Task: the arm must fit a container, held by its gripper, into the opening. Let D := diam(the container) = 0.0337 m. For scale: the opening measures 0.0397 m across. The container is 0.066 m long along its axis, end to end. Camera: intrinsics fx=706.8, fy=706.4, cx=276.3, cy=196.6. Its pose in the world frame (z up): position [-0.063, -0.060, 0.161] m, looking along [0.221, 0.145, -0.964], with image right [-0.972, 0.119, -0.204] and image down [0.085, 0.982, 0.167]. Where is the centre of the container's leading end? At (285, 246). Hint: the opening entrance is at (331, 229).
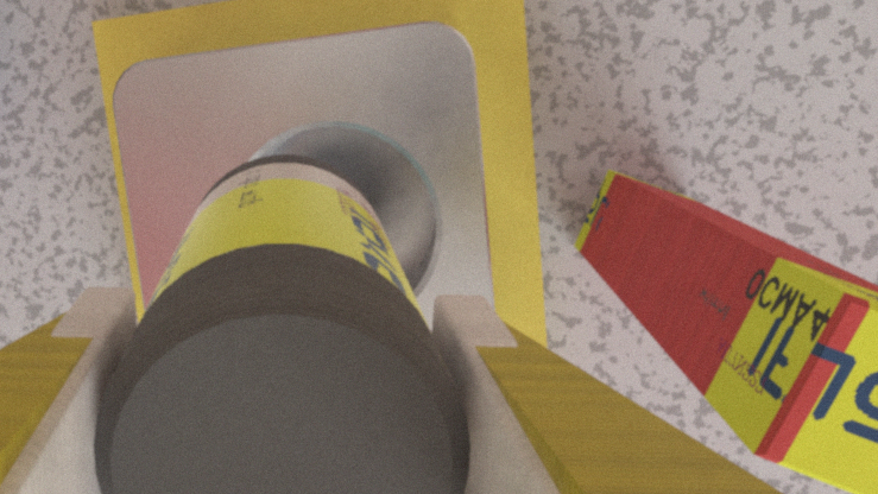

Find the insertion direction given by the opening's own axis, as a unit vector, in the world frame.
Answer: [0.00, 0.00, -1.00]
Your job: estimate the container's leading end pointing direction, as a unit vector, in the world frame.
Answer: [0.18, -0.09, -0.98]
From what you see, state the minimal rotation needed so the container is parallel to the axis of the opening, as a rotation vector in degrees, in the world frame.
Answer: [5, 10, 0]
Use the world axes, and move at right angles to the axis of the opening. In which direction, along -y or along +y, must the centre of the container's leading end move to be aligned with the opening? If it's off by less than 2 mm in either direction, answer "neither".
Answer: neither
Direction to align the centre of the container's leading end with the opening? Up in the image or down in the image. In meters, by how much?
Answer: Up, 0.0004 m
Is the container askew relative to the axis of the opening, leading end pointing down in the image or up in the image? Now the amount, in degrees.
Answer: Up, 4°
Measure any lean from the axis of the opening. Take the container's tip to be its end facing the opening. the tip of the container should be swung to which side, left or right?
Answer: right
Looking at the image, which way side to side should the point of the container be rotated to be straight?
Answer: Right
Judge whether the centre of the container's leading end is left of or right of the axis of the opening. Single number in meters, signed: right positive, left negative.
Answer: -0.0064
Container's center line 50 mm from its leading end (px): (282, 384)
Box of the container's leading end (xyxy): [202, 164, 368, 323]
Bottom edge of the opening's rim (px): (330, 326)
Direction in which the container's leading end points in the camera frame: [0.02, -0.23, 0.97]
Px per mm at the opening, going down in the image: 5.0
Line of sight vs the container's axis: 17°
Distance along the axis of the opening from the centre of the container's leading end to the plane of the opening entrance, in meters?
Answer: Hard to tell from nearly end-on: about 0.0110 to 0.0260 m. A look from the side would settle it.
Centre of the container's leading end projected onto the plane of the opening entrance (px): (298, 229)
